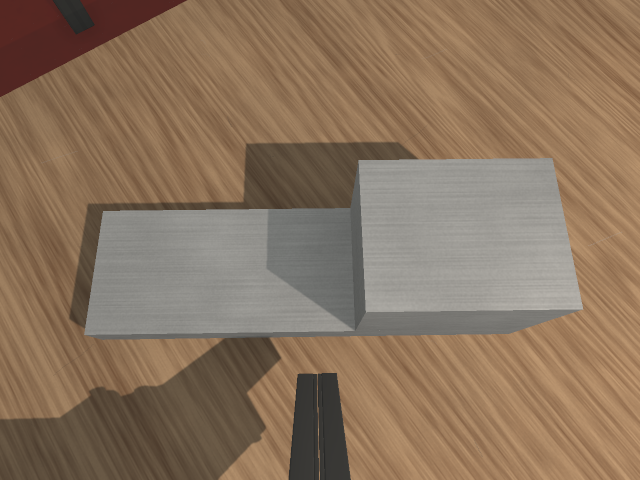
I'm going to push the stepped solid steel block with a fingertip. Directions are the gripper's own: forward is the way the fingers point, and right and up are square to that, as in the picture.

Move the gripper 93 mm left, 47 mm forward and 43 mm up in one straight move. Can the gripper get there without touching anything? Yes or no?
Yes
